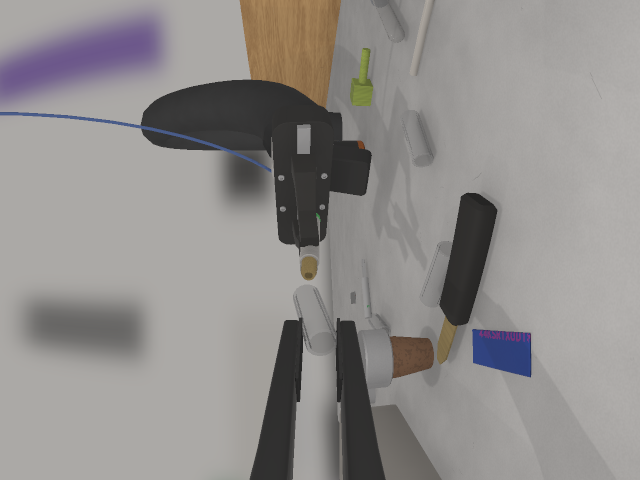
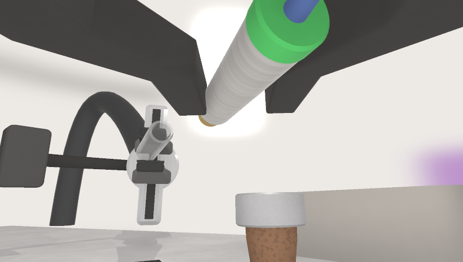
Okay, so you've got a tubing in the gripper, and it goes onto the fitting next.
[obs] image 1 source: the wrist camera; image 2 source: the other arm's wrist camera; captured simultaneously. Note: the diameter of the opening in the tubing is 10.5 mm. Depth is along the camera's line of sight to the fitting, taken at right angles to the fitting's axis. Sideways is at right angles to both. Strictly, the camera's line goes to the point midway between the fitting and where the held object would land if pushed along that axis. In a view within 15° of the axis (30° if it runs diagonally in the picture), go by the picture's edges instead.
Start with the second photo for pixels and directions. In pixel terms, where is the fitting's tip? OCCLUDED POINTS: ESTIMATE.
x=208, y=116

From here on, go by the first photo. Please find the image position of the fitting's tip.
x=308, y=275

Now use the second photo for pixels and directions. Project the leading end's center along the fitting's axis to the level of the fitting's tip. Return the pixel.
x=163, y=113

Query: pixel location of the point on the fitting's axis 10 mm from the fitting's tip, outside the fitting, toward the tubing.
x=204, y=121

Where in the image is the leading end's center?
x=161, y=131

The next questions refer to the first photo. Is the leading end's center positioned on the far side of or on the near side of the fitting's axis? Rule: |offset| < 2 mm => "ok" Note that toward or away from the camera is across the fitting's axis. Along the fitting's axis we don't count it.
near side

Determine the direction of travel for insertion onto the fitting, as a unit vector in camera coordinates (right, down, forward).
[0.01, -0.53, 0.85]

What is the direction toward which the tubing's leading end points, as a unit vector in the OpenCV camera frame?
[-0.20, -0.33, 0.92]

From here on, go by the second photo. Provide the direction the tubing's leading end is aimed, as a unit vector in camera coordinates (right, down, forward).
[0.47, -0.36, -0.81]

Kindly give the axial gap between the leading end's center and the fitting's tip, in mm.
40.4 mm

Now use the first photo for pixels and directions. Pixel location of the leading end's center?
x=306, y=296

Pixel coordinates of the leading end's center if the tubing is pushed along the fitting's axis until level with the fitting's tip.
x=308, y=250

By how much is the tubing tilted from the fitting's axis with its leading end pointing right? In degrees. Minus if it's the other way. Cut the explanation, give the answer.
-11.0

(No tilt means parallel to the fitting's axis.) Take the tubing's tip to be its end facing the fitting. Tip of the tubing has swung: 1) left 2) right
1

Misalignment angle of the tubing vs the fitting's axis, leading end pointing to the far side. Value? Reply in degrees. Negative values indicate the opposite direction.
+13.1

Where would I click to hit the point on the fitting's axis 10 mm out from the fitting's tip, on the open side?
x=308, y=285
